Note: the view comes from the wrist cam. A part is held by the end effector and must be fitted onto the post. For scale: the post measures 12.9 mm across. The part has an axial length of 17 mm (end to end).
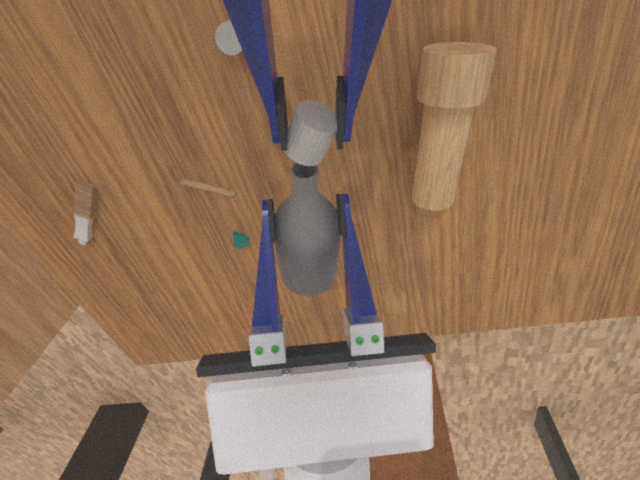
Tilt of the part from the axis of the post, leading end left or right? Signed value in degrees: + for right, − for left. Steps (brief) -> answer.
Leading end at [303, 149]
10 mm back along its center line: [311, 131]
If it were straight, that would be at [302, 130]
The difference has a component of 9.0 px right
At about 2.59 px/mm, that's 9.0 / 2.59 = 3.5 mm
Its tail end leans asin(3.5 / 10) = 20° that way, so its leading end points left
Answer: -20
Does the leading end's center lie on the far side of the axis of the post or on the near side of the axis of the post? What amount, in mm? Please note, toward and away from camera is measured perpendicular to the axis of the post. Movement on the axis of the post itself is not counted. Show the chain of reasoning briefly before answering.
Leading end at [303, 149], post at [304, 169]
Gap along the axis ≈ 14.6 mm
Pushed straight on, it lands at [304, 174]
Its miss has a component of 5.4 px to the near side
Scale that way ≈ 1.66 px/mm
Offset = 5.4 / 1.66 = 3.3 mm
Answer: near side, 3.3 mm
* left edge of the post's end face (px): [289, 169]
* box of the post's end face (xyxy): [290, 158, 318, 180]
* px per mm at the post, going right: 2.2
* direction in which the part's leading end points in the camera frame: [-0.35, 0.51, 0.79]
